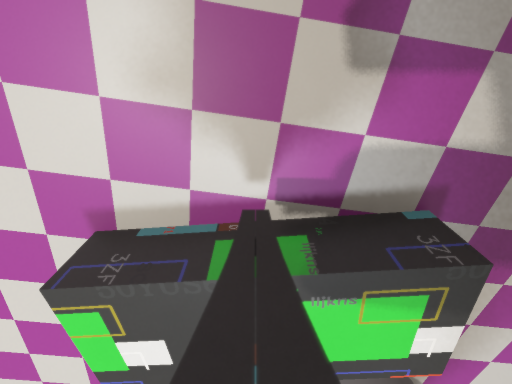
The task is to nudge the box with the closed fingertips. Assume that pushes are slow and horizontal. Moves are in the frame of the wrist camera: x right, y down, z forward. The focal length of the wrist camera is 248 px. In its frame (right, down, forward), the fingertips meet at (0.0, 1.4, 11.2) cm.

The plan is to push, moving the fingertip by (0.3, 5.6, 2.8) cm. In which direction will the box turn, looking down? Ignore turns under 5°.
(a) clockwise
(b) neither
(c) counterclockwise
b

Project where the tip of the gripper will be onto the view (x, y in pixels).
(260, 315)

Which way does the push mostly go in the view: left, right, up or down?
down

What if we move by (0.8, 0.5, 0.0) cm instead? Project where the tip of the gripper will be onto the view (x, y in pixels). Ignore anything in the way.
(273, 233)

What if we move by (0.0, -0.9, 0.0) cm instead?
(255, 203)

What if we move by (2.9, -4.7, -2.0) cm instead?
(333, 103)

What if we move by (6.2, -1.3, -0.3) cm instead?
(395, 195)
